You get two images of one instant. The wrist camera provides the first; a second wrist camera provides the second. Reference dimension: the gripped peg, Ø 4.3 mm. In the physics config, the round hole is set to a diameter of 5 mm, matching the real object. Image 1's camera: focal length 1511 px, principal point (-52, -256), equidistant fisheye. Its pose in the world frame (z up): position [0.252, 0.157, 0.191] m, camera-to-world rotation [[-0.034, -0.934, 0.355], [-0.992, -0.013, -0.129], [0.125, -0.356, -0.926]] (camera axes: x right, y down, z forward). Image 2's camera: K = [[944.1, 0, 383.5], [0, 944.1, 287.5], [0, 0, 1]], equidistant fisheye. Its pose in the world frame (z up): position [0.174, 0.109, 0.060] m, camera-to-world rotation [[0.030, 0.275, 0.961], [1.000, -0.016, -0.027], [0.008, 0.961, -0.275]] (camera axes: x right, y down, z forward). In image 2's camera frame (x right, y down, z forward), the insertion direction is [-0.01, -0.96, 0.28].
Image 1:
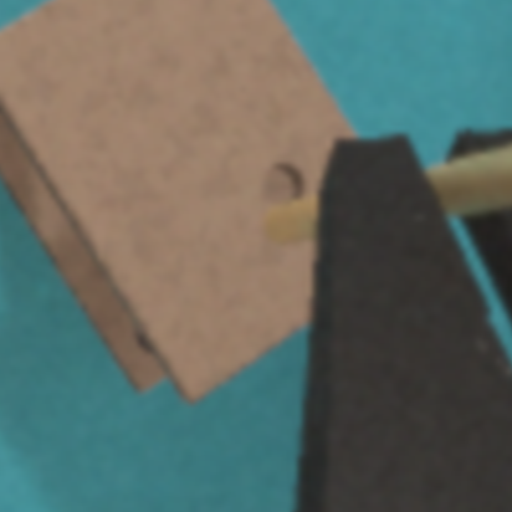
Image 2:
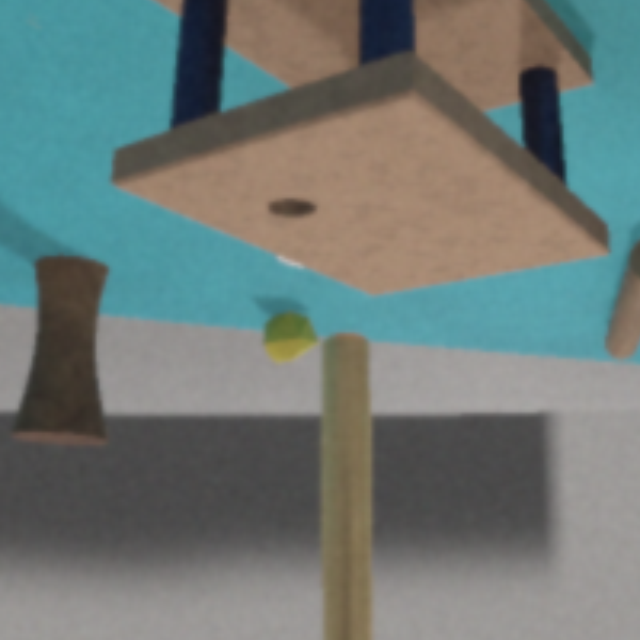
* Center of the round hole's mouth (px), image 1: (284, 186)
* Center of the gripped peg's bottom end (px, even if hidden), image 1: (281, 224)
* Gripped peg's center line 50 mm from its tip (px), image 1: (506, 177)
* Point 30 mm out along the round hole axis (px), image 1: (390, 159)
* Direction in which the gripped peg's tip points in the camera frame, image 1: [-0.12, 0.36, 0.93]
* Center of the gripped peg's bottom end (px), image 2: (346, 336)
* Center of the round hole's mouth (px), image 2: (291, 208)
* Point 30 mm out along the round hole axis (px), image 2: (286, 513)
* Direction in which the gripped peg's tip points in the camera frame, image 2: [-0.01, -0.96, 0.27]
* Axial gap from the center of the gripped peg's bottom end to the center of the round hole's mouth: 14.3 mm
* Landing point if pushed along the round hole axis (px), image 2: (346, 189)
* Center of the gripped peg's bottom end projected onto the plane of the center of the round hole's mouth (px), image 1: (238, 231)
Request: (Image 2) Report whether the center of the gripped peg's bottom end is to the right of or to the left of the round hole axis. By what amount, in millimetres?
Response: Right, 5.3 mm
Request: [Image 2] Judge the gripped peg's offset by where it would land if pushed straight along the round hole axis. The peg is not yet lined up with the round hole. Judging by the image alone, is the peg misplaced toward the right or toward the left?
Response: Toward the right
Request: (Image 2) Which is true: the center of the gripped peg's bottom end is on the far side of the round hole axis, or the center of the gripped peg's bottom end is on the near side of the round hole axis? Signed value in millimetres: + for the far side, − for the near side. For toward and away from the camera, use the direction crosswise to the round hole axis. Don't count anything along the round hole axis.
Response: -5.3
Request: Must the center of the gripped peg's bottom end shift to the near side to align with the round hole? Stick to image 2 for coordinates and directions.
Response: No
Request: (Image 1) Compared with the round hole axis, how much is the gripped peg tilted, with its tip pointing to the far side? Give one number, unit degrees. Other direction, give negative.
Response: 0
